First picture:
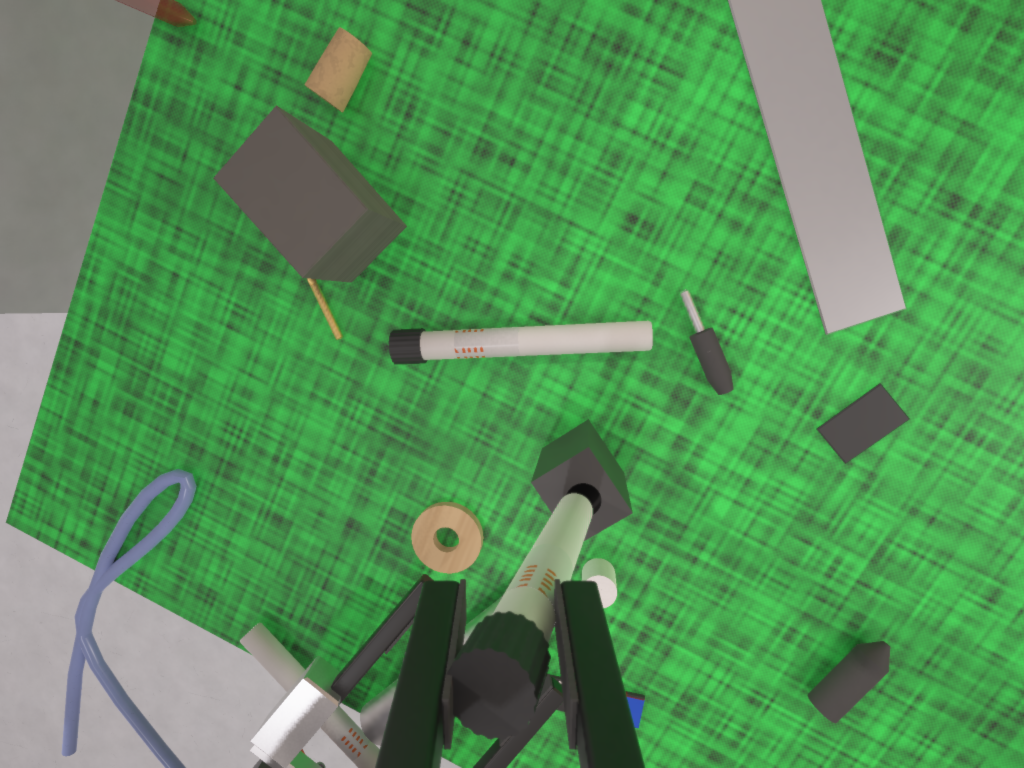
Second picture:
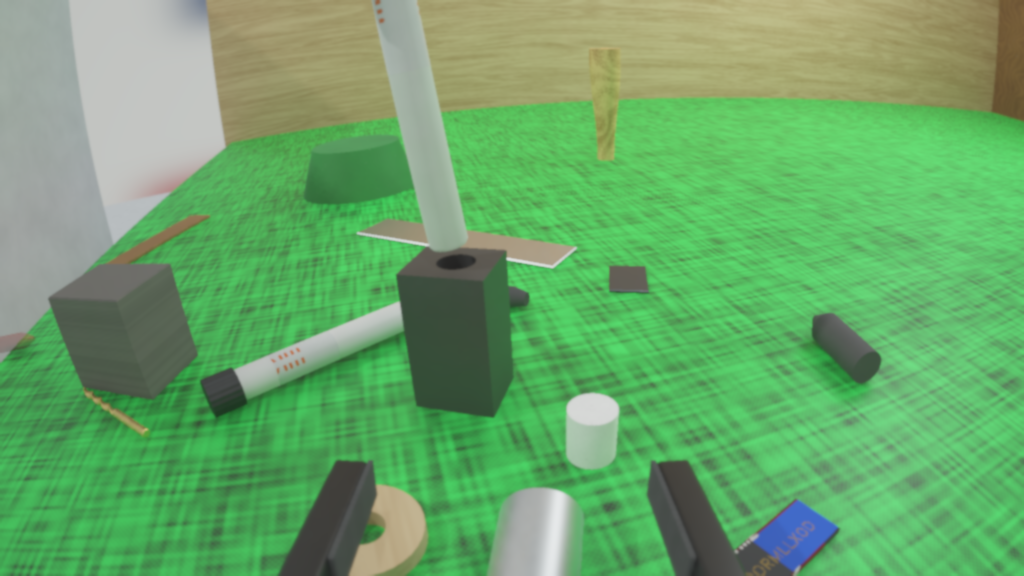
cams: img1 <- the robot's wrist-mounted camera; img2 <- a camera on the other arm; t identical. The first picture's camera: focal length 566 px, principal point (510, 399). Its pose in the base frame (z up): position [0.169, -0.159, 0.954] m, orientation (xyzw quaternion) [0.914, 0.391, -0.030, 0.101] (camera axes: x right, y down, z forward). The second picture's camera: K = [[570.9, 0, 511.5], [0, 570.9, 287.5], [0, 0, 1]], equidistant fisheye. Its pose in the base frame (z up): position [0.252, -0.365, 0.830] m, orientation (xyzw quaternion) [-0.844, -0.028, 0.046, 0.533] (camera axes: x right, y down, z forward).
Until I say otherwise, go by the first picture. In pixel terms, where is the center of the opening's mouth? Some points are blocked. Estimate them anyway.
(583, 500)
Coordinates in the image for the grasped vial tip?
(575, 510)
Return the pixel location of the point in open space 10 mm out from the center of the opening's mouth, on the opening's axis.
(583, 510)
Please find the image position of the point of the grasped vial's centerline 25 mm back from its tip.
(564, 532)
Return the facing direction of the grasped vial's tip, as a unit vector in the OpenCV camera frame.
[0.24, -0.08, 0.97]
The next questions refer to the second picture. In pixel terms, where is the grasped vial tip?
(449, 244)
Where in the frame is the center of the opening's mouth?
(456, 261)
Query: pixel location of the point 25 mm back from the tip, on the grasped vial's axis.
(430, 164)
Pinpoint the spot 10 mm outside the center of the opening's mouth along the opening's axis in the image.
(453, 231)
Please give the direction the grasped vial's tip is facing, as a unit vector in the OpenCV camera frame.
[0.18, 0.89, 0.43]
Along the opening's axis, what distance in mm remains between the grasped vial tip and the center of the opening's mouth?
7 mm
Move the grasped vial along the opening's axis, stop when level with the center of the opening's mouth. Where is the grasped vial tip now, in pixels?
(451, 265)
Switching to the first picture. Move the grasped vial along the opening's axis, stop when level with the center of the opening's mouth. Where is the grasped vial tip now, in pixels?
(575, 503)
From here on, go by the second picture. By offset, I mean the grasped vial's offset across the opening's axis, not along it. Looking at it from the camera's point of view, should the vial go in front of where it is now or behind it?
behind
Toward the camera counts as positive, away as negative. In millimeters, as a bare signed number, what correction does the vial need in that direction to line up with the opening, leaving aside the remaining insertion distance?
-2
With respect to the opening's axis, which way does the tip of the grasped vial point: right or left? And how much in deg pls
7° right
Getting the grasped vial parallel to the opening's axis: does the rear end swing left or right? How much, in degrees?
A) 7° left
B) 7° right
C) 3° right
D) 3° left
B
